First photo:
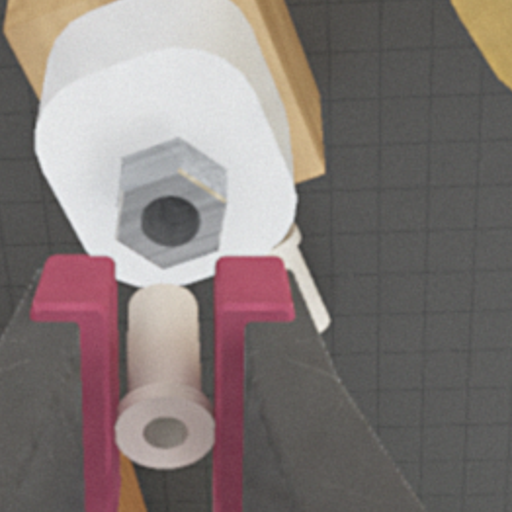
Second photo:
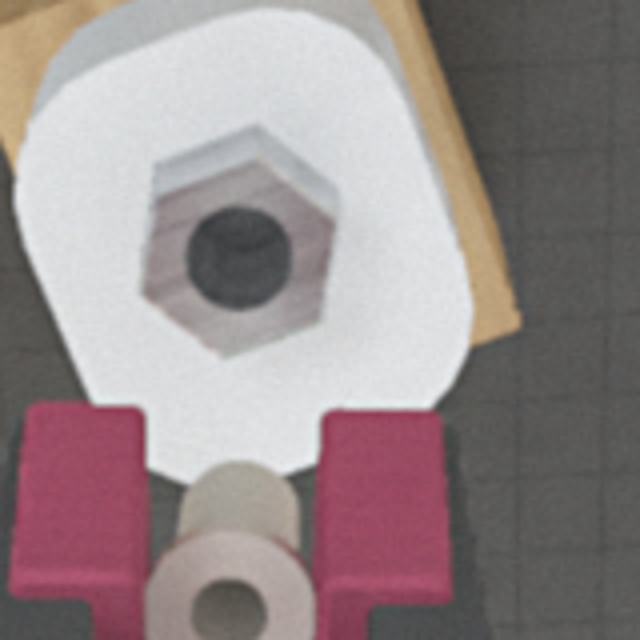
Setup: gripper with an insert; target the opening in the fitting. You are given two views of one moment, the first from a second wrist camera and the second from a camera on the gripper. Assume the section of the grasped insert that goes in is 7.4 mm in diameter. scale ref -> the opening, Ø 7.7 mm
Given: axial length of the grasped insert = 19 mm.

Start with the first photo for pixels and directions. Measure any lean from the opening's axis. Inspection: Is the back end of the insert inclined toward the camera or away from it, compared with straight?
The back end is inclined 4° away from the camera.
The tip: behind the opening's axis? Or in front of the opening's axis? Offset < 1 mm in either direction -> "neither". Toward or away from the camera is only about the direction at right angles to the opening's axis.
in front
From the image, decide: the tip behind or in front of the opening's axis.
in front
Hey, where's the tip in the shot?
(162, 309)
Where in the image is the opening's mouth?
(170, 221)
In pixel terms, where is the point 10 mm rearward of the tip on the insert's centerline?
(164, 372)
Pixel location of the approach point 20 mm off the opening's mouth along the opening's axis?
(168, 316)
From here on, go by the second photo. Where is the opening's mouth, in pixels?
(239, 258)
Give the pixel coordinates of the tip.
(240, 515)
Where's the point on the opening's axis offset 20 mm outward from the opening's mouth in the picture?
(237, 348)
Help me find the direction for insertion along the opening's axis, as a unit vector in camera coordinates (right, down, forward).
[0.03, -0.44, 0.90]
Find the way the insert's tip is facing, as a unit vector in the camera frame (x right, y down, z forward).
[0.06, -0.38, 0.92]
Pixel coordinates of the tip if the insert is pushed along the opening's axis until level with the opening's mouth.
(242, 366)
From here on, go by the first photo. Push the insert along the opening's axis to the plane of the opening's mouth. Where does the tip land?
(166, 167)
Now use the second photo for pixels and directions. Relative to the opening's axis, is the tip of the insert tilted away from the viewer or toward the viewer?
away
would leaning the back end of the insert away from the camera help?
yes
